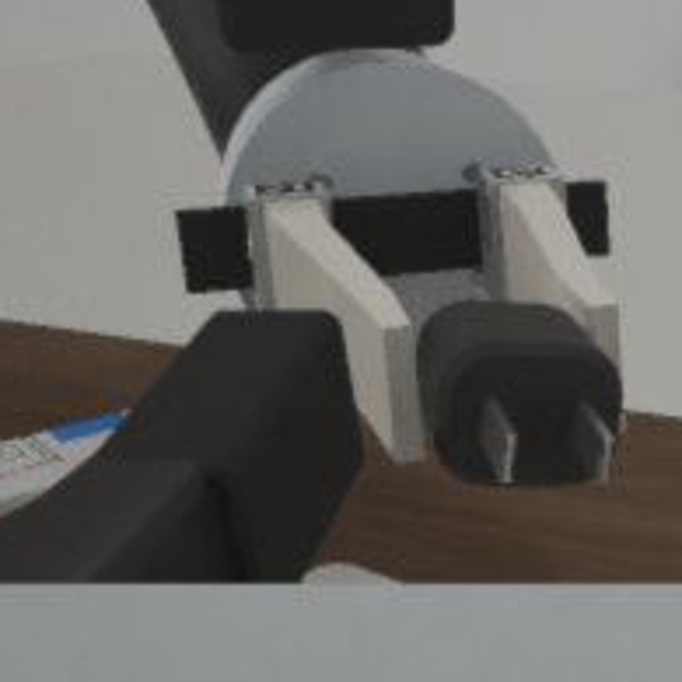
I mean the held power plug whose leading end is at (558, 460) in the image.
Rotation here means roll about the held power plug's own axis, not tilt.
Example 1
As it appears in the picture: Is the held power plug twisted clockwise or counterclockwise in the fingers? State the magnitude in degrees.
9.0° clockwise

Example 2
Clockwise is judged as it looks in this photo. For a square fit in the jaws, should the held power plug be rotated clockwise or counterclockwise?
counterclockwise
